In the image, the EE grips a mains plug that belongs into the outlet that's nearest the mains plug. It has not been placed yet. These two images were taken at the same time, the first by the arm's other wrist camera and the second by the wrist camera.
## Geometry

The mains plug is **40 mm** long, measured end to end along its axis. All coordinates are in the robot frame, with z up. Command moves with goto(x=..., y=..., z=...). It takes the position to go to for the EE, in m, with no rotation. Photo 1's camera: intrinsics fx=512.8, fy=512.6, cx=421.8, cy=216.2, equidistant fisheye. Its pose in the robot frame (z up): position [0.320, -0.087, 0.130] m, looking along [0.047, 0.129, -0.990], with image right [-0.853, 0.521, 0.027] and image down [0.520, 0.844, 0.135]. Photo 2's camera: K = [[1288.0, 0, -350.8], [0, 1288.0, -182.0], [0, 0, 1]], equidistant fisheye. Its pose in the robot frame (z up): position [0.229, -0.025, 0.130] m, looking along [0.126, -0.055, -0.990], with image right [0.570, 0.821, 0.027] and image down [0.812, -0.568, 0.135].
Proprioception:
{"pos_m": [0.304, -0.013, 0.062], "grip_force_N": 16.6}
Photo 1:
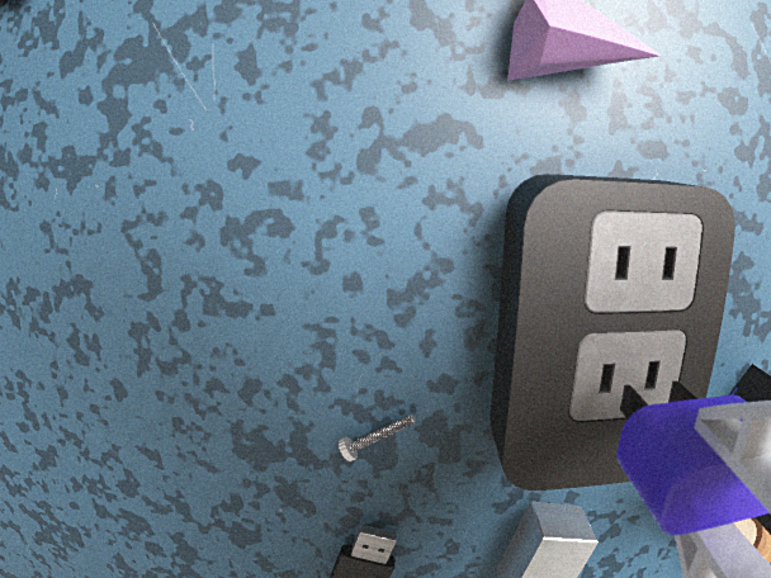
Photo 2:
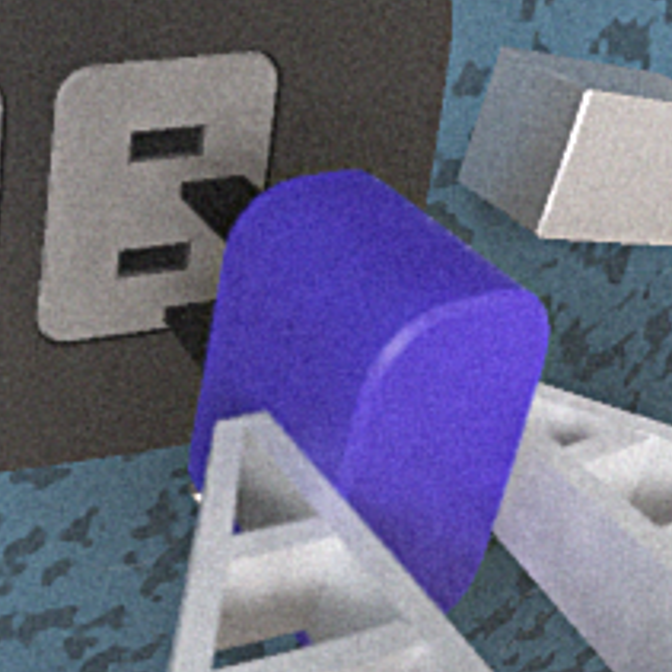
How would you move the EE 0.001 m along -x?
goto(x=0.303, y=-0.013, z=0.062)
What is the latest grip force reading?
16.6 N
